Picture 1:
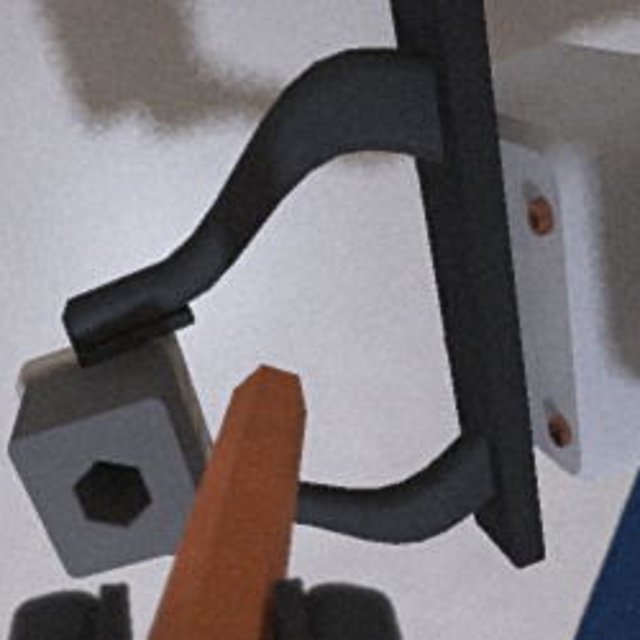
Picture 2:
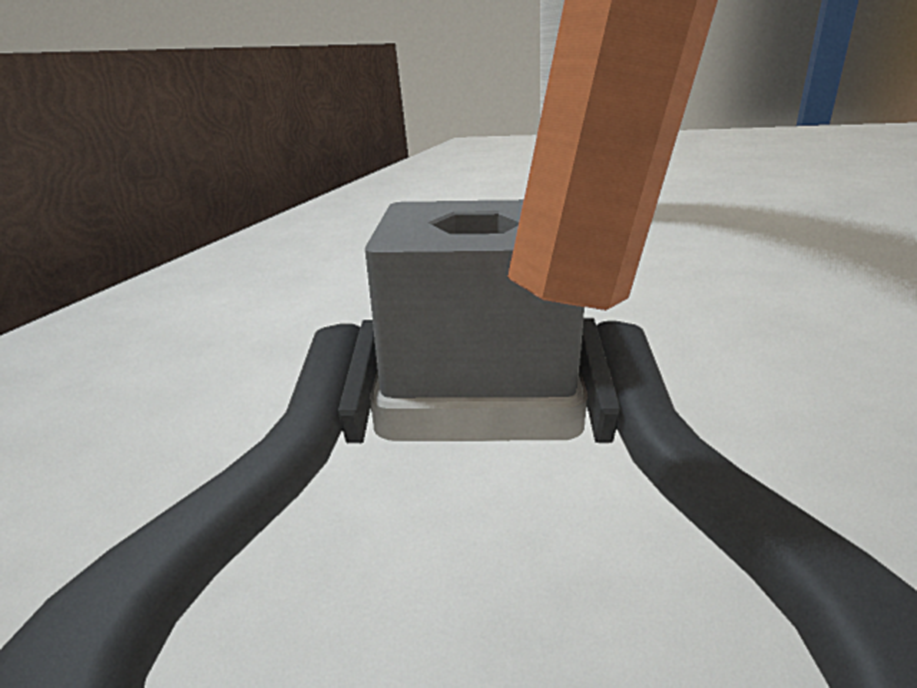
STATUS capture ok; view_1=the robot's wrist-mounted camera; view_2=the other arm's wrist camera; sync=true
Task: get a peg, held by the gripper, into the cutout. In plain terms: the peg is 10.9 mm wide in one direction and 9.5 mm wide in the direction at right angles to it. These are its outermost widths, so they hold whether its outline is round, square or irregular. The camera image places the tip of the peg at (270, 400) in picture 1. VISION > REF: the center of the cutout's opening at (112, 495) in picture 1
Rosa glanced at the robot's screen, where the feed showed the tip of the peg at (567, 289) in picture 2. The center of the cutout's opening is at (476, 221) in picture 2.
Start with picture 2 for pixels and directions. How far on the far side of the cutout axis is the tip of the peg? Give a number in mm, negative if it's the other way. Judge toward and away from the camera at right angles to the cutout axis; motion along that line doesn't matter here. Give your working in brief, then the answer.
Picture 2: leading end at (567, 289), cutout at (476, 221)
Picture 1: leading end at (270, 400), cutout at (112, 495)
Let g be the gap along the axis, d the offset away from picture 2's camera, and s the offset to the right in picture 2
s ≈ 9.9 mm
In picture 2 it looks -6.0 mm out along the axis: 0.97 g + 0.26 d - 0.02 s = -6.0
In picture 1 it looks 20.8 mm across the axis (right is positive): -0.93 d - 0.37 s = 20.8
Solving: g = 1.1 mm, d = -26.3 mm
So: -26.3

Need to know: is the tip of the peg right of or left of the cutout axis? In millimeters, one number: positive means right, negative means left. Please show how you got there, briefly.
Leading end at (567, 289), cutout at (476, 221)
Gap along the axis ≈ 1.1 mm
Pushed straight in, it lands at (566, 301)
Its miss has a component of 88.6 px right
Scale that way ≈ 8.94 px/mm
Offset = 88.6 / 8.94 = 9.9 mm
So: 9.9

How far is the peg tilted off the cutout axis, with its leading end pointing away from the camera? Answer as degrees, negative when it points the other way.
-6

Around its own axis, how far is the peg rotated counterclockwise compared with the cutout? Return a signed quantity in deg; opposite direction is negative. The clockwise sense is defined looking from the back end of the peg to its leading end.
-3

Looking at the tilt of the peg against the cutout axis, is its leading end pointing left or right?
left
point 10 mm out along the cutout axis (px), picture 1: (108, 531)
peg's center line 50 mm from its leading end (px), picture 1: (234, 557)
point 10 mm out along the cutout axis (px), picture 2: (475, 142)
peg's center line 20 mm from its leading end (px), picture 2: (631, 35)
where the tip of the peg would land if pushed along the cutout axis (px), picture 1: (269, 397)

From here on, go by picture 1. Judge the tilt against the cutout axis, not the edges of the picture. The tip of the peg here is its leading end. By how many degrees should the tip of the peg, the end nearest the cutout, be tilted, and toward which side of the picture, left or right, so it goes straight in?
8° to the left

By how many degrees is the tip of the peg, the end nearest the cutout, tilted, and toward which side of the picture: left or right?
8° to the right
